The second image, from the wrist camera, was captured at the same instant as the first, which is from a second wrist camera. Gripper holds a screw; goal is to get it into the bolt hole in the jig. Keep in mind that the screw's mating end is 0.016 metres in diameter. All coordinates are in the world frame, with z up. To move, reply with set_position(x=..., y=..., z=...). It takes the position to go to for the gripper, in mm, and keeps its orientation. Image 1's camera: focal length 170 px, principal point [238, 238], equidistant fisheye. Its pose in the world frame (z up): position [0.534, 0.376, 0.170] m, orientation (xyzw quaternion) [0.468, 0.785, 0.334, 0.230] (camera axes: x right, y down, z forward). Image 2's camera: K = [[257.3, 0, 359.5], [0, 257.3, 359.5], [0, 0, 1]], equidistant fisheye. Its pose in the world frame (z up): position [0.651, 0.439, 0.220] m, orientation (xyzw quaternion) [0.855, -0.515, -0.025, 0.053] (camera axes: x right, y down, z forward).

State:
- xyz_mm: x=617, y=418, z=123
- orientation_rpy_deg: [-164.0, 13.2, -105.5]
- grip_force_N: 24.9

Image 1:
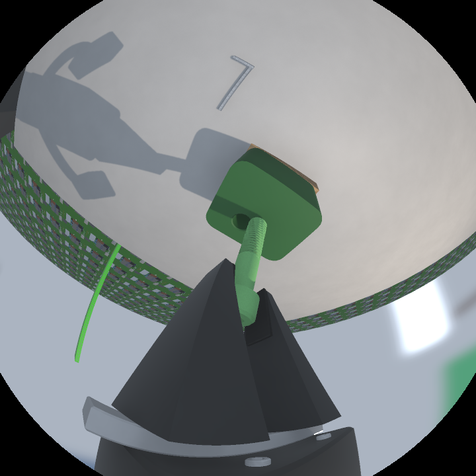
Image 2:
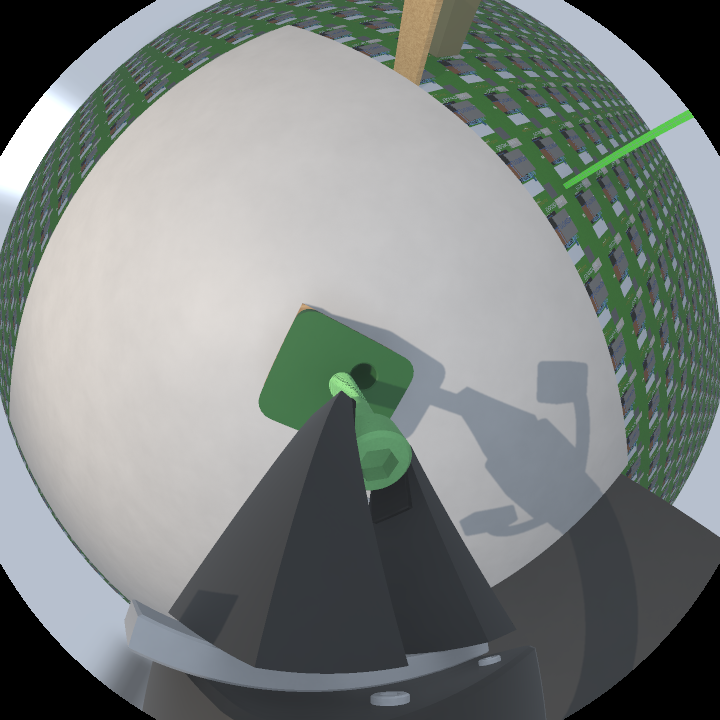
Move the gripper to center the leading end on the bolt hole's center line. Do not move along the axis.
set_position(x=626, y=406, z=120)

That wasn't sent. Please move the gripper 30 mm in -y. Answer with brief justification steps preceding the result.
Now at x=617, y=418, z=123
Move by x=0, y=-30, z=0
x: 617 + 0 = 617
y: 418 - 30 = 388
z: 123 + 0 = 123
Answer: set_position(x=617, y=388, z=123)

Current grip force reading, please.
24.9 N
